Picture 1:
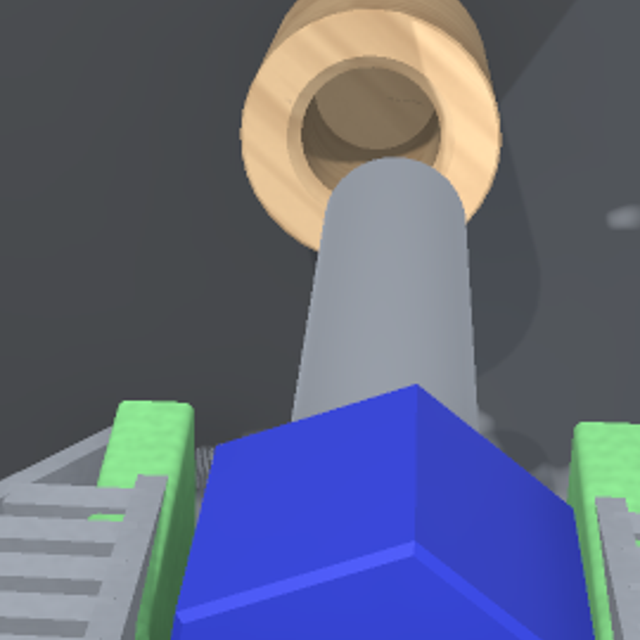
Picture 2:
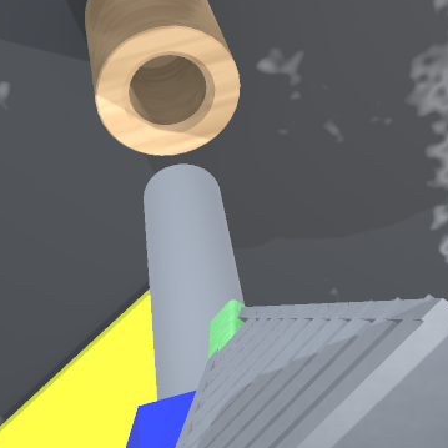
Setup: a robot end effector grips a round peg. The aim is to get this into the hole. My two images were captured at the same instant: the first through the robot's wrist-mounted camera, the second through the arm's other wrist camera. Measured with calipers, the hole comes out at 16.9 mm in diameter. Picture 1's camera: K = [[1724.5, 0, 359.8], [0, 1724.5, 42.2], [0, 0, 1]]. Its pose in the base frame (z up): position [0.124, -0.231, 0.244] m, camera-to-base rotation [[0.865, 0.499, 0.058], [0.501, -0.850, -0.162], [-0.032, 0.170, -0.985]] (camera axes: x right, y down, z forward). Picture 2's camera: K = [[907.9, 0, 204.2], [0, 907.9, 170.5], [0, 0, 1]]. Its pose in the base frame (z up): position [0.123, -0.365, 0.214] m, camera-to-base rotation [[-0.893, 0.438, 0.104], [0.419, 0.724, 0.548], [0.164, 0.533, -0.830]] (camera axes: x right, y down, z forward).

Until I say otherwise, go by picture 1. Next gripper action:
Tilt the round peg's rear end 5.2° up in the image, pivoting on its leading end. Shift the round peg 3.4 mm left. Then guide it straight in.
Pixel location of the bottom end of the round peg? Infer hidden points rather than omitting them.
[395, 224]
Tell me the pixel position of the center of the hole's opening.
[370, 138]
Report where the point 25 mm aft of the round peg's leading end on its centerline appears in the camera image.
[389, 329]
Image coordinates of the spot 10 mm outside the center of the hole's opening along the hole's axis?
[368, 158]
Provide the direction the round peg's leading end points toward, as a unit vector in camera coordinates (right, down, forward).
[0.04, -0.26, 0.97]
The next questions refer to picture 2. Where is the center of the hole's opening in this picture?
[168, 94]
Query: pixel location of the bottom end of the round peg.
[182, 197]
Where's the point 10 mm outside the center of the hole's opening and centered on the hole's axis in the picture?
[175, 116]
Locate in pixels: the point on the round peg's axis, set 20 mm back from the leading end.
[191, 260]
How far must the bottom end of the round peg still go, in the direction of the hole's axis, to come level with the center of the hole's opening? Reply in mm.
35.8 mm
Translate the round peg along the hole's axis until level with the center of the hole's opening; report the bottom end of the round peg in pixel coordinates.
[158, 105]
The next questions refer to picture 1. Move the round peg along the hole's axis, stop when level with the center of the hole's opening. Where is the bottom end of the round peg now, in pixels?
[398, 142]
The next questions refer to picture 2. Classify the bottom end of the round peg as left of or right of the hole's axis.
Left
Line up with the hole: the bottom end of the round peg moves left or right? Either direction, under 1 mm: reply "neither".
Right
